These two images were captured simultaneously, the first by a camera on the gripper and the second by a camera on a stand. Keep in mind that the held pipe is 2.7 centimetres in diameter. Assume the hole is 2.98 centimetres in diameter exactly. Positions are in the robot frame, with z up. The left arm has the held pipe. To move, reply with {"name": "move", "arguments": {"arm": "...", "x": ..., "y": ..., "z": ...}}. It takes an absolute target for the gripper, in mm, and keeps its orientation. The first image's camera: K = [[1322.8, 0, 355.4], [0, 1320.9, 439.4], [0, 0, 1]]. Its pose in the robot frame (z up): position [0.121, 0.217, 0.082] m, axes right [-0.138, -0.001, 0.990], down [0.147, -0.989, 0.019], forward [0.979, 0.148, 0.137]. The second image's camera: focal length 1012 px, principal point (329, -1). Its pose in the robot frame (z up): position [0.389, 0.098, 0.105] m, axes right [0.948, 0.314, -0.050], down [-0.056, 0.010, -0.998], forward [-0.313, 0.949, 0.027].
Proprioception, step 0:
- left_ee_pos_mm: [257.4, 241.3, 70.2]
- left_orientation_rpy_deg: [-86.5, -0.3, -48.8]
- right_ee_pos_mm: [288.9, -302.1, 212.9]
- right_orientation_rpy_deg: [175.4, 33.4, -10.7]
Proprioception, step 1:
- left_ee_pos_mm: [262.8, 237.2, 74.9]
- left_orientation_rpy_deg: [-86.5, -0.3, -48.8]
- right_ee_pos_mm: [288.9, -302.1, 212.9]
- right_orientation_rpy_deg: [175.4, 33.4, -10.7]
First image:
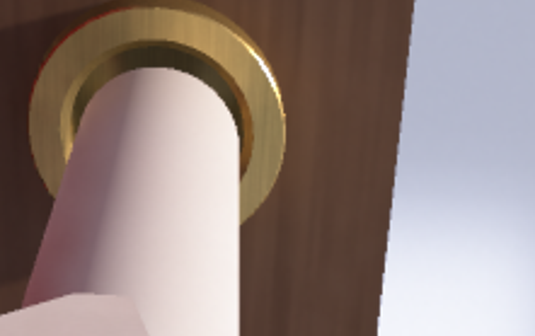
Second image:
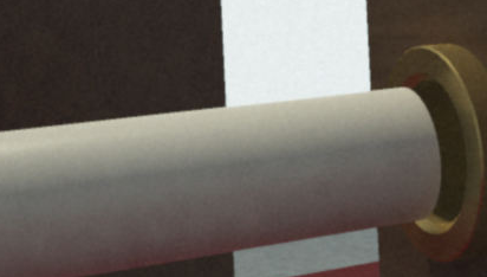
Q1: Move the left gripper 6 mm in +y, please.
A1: {"name": "move", "arguments": {"arm": "left", "x": 262.8, "y": 243.2, "z": 74.9}}
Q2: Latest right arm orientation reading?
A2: [175.4, 33.4, -10.7]
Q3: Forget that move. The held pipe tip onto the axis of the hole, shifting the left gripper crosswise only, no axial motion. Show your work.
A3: Now at [262.8, 237.2, 74.9]
Move by [-0.3, 0.4, -0.3]
x: 262.8 - 0.3 = 262.5
y: 237.2 + 0.4 = 237.6
z: 74.9 - 0.3 = 74.6
=> {"name": "move", "arguments": {"arm": "left", "x": 262.5, "y": 237.6, "z": 74.6}}
